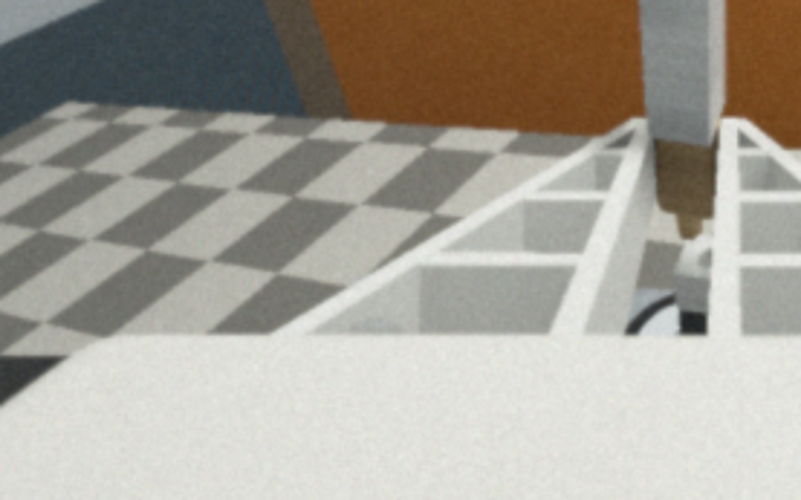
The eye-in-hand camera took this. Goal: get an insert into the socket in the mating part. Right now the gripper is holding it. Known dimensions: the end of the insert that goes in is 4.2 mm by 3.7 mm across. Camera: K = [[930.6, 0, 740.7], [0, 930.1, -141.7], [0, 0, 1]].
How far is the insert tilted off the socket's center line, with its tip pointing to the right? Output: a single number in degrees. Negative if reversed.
-3
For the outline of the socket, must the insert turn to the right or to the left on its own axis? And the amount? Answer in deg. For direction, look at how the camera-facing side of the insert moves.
Hard to tell from this view: somewhere between 33° left and 3° right. A closer look or another angle would help.
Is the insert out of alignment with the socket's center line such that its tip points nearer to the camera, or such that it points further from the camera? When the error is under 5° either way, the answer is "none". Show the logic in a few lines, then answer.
Tip at (689, 231)
30 mm back along its center line: (685, 83)
If it were straight, that would be at (669, 56)
The difference has a component of 23.7 px nearer to the camera
At about 3.62 px/mm, that's 23.7 / 3.62 = 6.5 mm
Its rear end leans asin(6.5 / 30) = 13° that way, so its tip points further from the camera
Answer: Further
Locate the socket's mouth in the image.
(711, 256)
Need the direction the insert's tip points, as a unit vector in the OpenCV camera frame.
[-0.01, 0.87, 0.49]
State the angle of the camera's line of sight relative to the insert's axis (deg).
39
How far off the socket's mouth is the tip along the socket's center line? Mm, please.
6.1 mm
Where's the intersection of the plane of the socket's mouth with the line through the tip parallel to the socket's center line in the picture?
(693, 264)
